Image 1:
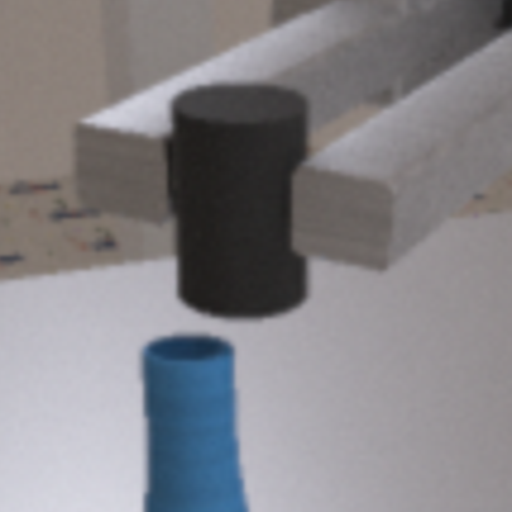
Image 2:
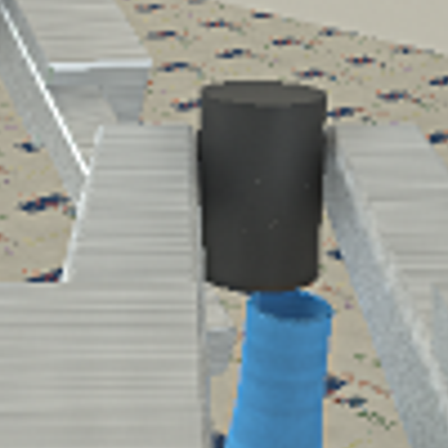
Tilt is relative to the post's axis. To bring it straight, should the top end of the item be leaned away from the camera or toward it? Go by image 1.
Lean it 5 degrees away from the camera.
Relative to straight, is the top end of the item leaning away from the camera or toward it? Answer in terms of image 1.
It leans 5 degrees toward the camera.
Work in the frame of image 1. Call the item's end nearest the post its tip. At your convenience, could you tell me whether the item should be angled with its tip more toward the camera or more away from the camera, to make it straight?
Toward
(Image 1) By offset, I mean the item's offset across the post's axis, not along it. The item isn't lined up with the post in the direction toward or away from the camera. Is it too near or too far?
Too far
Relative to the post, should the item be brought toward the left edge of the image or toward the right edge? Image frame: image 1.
It should be brought toward the left edge.
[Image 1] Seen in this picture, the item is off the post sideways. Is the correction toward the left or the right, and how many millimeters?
Toward the left, 7.3 mm
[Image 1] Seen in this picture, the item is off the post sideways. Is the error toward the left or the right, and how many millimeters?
Toward the right, 7.3 mm
